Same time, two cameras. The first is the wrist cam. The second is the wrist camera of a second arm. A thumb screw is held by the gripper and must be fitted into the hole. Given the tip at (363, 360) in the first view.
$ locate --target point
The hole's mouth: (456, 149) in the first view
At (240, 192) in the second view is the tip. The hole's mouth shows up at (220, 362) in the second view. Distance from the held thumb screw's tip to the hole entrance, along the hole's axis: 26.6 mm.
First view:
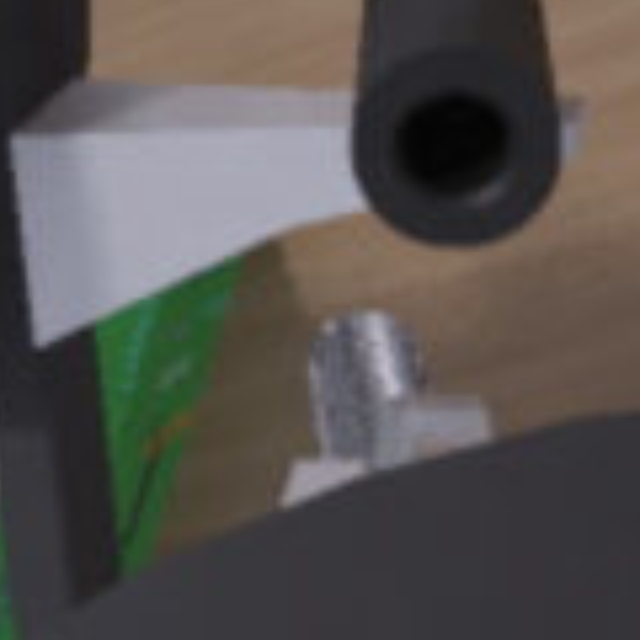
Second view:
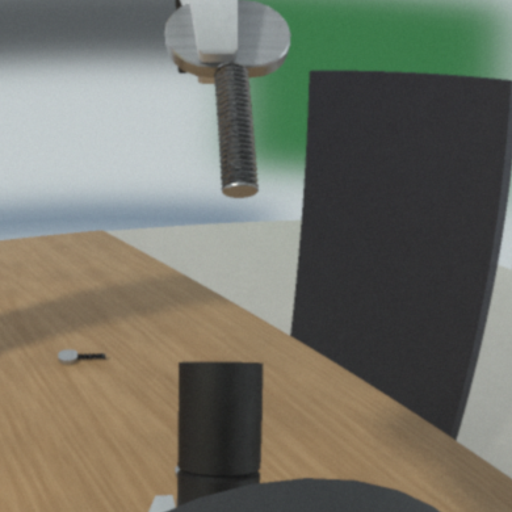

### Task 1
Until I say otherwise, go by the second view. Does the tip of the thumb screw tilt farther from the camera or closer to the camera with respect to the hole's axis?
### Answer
Closer
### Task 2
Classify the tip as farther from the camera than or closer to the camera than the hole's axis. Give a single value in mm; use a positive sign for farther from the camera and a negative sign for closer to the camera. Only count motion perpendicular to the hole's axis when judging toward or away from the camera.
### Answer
-5
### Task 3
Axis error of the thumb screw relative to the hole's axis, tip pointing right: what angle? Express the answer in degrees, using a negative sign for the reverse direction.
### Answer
+1
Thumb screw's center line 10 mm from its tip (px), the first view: (380, 440)
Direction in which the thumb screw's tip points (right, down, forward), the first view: [0.04, -0.27, 0.96]
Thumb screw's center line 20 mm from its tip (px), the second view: (232, 83)
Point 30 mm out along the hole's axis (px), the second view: (218, 179)
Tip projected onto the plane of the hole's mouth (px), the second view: (242, 363)
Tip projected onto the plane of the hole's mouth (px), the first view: (375, 189)
